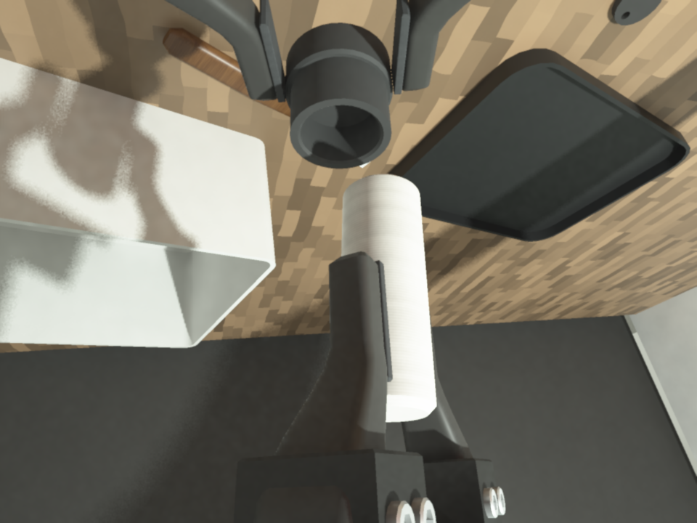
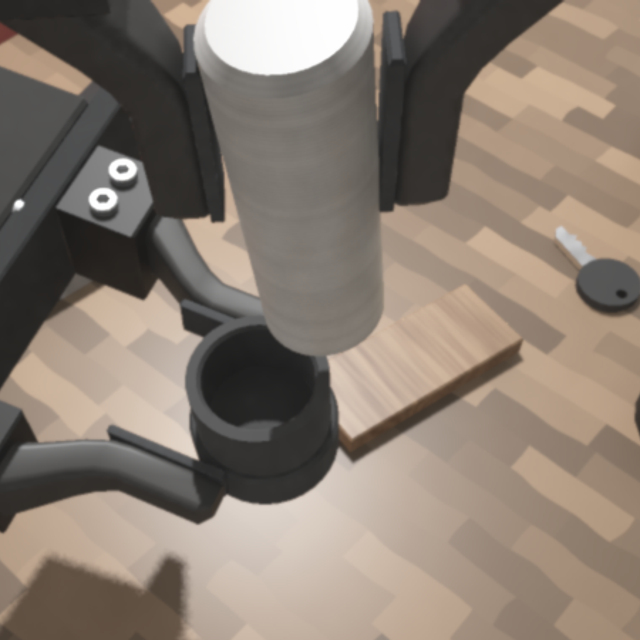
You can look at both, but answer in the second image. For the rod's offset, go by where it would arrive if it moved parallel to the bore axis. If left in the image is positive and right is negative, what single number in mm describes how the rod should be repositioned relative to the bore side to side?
+12.1 mm

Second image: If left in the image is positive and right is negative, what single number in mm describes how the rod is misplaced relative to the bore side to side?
-12.1 mm

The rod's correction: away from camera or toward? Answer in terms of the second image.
Toward the camera.

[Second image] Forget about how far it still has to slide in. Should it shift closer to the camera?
Yes

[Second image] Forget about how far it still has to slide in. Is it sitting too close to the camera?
No

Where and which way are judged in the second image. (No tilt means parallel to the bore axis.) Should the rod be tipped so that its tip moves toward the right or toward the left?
Its tip should move toward the left.

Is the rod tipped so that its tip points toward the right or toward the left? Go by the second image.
Its tip points toward the right.

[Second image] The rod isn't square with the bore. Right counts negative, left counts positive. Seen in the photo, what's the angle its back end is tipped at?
4.2°
